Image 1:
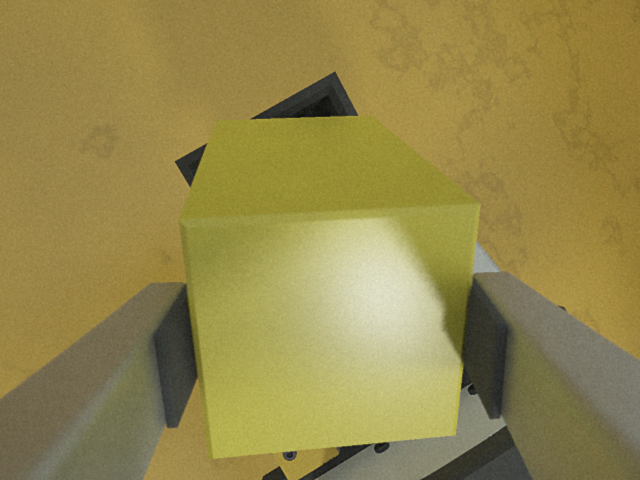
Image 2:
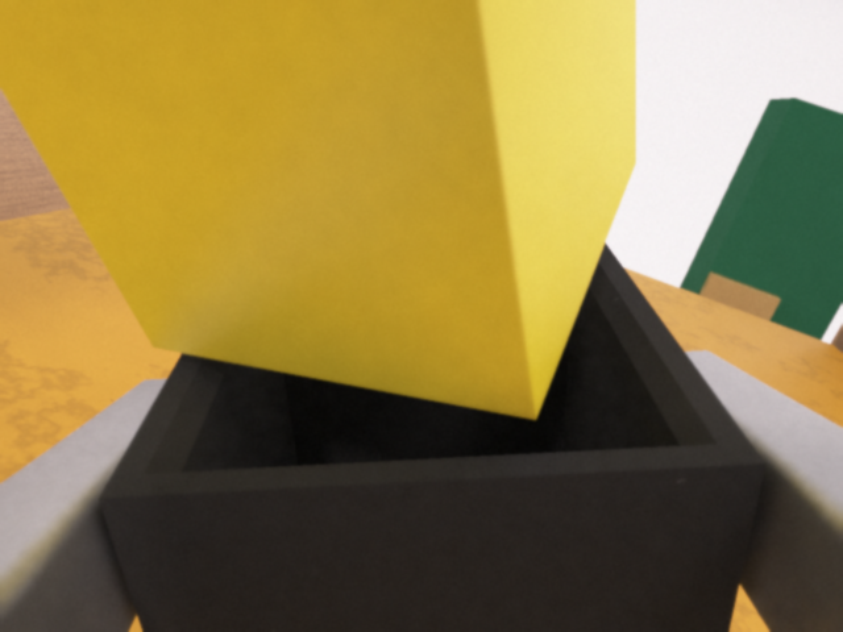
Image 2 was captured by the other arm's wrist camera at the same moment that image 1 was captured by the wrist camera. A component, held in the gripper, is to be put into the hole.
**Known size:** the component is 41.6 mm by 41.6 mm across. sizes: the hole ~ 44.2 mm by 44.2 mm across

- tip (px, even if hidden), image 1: (296, 191)
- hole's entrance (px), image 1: (301, 196)
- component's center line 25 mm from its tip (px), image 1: (304, 222)
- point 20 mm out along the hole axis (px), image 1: (309, 199)
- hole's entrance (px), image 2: (423, 326)
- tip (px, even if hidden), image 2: (411, 256)
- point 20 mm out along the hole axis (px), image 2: (414, 152)
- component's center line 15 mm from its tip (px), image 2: (381, 133)
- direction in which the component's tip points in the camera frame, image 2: [0.19, 0.76, 0.62]
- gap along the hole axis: 7.7 mm
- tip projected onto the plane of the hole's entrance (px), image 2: (415, 316)
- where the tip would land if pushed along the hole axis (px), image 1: (294, 190)

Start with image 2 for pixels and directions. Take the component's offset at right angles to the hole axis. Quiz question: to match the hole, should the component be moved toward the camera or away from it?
Toward it

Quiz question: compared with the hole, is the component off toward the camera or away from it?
Away from it

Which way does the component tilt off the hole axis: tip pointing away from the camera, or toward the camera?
away

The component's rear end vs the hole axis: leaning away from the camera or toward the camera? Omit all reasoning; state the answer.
toward

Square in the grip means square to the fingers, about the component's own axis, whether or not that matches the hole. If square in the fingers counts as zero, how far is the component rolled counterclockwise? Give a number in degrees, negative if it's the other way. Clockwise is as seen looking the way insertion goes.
-1

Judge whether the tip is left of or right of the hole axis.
left

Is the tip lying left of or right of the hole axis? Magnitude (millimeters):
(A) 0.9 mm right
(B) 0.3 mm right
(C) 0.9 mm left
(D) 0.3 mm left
C

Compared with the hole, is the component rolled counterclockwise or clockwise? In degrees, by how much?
clockwise, 27 deg

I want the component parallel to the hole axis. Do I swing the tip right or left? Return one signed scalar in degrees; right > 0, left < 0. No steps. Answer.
-9

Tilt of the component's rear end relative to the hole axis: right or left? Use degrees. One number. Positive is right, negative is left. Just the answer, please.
-9
